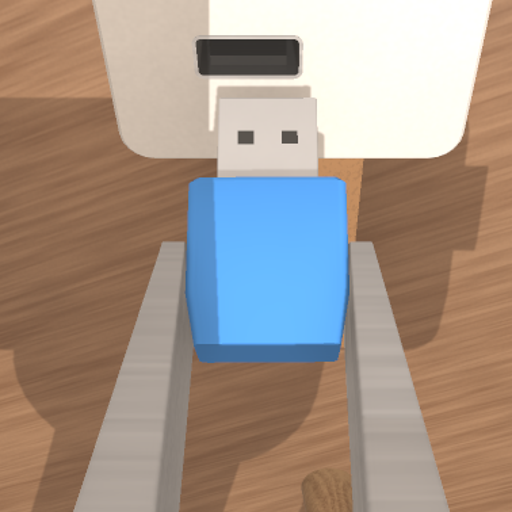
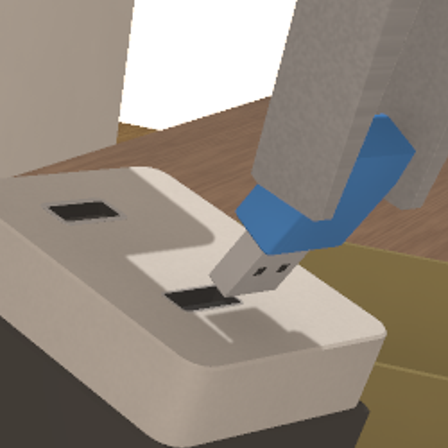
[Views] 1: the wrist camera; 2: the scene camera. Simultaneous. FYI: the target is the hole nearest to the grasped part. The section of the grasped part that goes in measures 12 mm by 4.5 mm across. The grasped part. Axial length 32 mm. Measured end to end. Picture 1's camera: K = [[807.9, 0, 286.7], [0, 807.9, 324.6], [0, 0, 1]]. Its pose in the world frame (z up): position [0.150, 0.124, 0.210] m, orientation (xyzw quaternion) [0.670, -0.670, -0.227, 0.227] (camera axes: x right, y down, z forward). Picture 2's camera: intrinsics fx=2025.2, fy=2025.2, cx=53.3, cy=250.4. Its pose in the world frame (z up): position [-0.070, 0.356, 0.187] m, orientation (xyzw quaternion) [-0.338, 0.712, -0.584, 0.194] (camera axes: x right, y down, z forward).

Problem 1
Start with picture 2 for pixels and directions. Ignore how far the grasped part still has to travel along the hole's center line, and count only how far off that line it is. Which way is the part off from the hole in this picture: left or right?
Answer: right
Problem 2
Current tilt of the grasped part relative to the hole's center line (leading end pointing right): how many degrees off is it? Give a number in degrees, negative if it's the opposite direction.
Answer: -16
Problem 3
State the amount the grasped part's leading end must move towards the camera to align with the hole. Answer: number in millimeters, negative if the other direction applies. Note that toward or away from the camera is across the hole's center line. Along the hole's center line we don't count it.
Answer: 0
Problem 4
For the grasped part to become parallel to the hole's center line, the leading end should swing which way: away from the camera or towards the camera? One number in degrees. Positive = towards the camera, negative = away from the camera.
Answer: 11
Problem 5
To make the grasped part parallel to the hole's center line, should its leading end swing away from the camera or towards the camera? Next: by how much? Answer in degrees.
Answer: towards, 11 deg
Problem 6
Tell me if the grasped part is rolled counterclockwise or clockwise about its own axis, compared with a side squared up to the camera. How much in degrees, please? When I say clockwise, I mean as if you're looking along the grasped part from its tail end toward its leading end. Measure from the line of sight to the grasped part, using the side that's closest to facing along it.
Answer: clockwise, 25 deg
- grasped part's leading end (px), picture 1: (268, 106)
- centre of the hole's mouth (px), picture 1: (248, 57)
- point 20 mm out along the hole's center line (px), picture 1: (242, 164)
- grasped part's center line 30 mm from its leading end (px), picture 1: (268, 336)
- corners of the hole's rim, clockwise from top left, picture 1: (195, 38), (299, 38), (298, 75), (198, 75)
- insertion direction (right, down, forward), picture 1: [0.00, -0.79, 0.62]
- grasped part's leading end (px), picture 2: (241, 282)
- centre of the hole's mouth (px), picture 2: (202, 298)
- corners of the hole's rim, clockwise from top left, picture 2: (162, 294), (218, 285), (241, 302), (186, 311)
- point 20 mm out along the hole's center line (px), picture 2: (246, 180)
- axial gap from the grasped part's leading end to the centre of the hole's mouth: 5 mm
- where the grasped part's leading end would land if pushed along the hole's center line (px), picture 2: (231, 309)
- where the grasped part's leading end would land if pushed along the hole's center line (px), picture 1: (268, 84)
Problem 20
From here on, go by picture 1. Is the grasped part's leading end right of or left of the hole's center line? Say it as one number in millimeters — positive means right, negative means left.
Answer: 3
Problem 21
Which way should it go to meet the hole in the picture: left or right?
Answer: Left
